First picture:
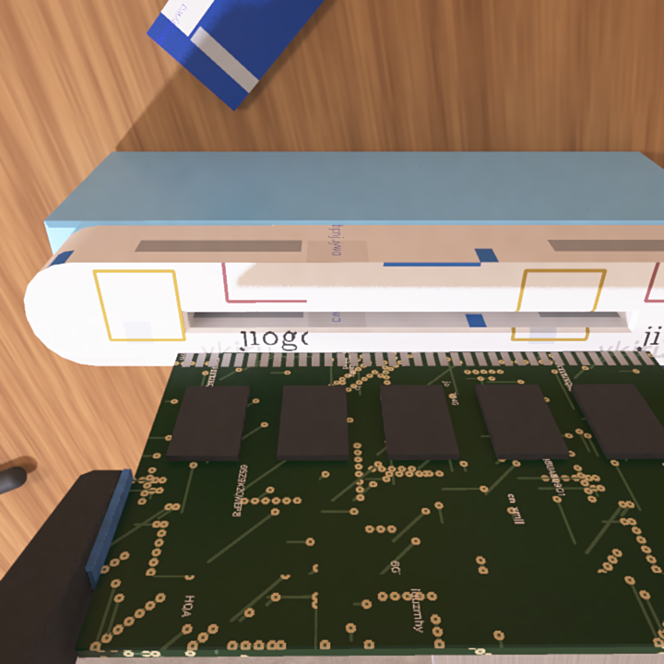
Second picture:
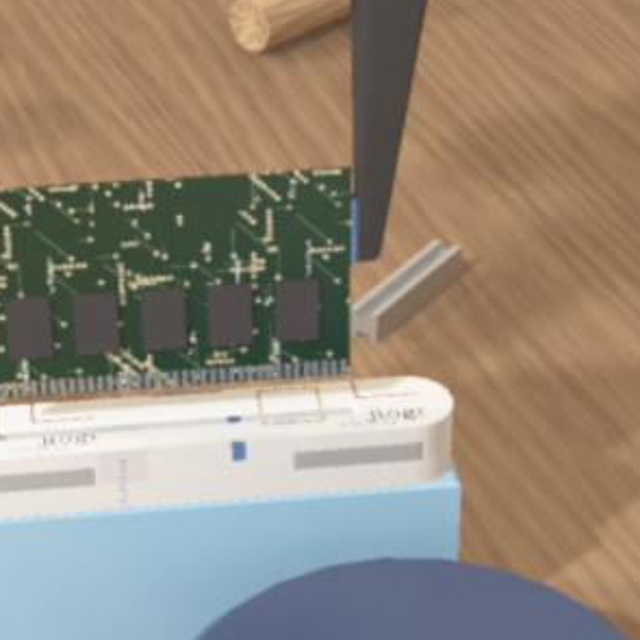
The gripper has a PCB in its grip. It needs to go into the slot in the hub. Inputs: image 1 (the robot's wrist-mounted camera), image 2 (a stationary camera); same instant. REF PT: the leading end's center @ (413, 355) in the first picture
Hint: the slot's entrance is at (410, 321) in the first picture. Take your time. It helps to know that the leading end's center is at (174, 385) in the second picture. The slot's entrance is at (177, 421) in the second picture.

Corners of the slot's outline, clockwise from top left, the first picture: (186, 313), (634, 313), (629, 329), (188, 329)
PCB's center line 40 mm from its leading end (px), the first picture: (458, 574)
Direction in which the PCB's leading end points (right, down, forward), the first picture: [-0.01, -0.55, 0.83]
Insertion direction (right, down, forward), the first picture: [0.00, -0.55, 0.83]
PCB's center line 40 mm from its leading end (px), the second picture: (166, 216)
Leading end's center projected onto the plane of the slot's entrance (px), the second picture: (176, 422)
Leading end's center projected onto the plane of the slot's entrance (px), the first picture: (407, 323)
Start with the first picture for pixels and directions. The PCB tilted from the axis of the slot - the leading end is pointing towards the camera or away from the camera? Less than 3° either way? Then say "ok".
ok
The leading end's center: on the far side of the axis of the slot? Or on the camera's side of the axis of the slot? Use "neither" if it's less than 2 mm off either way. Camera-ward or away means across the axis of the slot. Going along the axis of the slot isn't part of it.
neither
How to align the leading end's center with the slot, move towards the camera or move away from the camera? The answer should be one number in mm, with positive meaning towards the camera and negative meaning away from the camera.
0
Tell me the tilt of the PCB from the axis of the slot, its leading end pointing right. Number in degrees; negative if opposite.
-0.3
